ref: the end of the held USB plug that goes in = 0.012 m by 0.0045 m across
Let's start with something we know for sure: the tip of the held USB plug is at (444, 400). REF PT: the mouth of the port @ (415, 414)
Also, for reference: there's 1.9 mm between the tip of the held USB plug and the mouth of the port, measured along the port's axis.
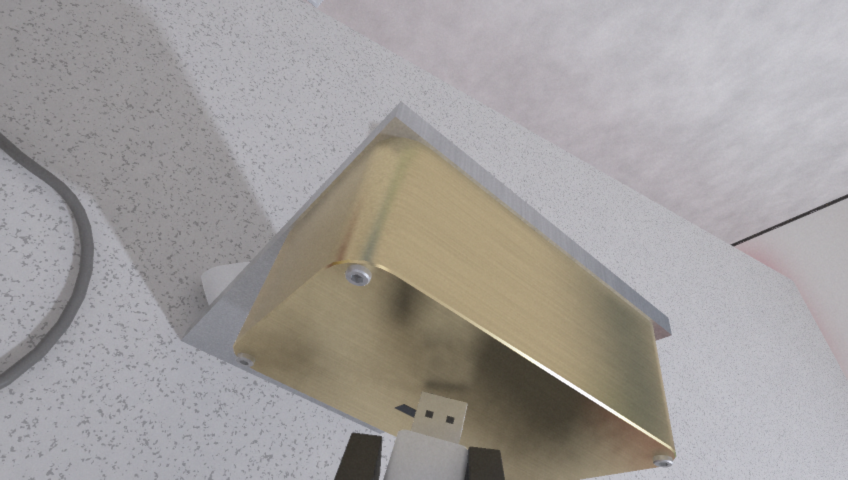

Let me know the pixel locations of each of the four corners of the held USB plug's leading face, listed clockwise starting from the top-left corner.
(422, 390), (467, 402), (465, 411), (421, 399)

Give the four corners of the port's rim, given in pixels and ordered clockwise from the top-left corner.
(393, 407), (404, 403), (438, 421), (427, 424)

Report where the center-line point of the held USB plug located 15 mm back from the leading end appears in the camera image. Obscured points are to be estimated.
(429, 457)

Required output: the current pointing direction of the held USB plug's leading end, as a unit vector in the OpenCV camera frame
[0.25, -0.66, 0.71]

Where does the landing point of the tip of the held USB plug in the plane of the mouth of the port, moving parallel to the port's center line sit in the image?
(445, 393)

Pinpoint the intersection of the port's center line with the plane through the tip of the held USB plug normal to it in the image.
(414, 420)

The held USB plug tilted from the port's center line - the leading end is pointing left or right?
Right

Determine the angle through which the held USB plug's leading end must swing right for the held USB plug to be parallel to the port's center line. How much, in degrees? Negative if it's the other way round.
-5

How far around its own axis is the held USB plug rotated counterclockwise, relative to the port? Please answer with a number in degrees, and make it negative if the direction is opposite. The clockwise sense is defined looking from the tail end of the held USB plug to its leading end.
37

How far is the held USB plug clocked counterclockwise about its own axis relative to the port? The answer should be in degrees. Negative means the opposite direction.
37

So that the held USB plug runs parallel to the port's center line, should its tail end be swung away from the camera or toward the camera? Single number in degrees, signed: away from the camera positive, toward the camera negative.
4

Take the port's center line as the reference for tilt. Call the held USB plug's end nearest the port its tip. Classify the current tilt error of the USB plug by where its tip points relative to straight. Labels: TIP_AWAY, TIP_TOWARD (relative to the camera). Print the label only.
TIP_AWAY

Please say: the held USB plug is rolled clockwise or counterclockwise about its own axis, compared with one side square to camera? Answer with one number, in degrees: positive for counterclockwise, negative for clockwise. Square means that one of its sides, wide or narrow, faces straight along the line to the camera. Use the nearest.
2

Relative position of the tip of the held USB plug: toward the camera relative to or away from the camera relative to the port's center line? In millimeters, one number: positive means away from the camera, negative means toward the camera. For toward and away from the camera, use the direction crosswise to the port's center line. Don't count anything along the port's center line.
-16
